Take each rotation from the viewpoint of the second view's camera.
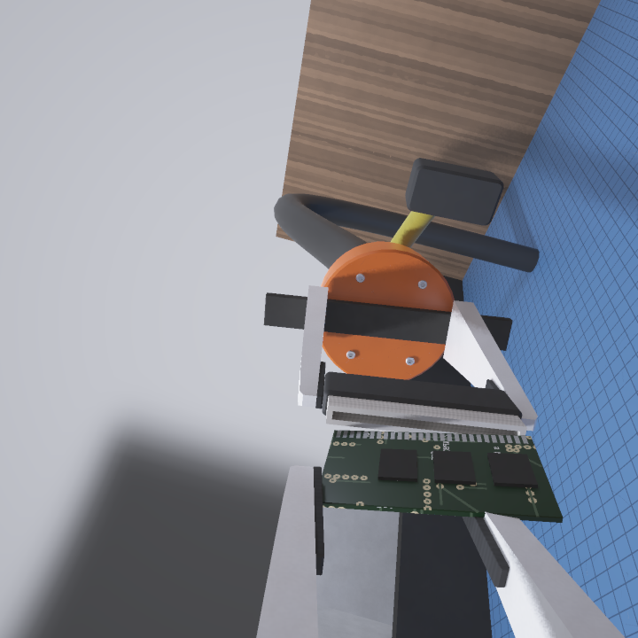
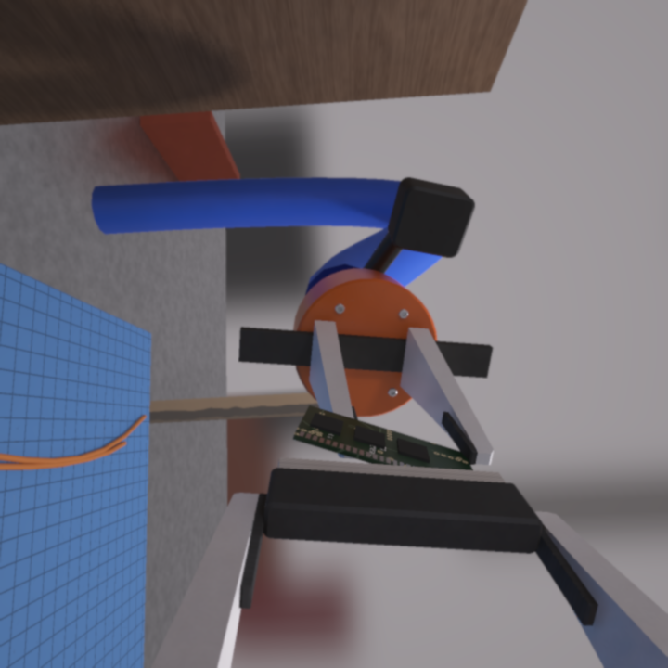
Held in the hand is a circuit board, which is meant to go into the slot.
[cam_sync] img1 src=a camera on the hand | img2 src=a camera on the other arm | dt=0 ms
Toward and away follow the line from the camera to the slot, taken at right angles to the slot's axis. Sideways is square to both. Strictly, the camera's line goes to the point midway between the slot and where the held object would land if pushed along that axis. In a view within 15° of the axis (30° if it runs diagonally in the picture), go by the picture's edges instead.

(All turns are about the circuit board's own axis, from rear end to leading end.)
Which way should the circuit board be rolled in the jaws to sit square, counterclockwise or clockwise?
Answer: counterclockwise
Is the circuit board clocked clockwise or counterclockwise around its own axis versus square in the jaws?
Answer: clockwise
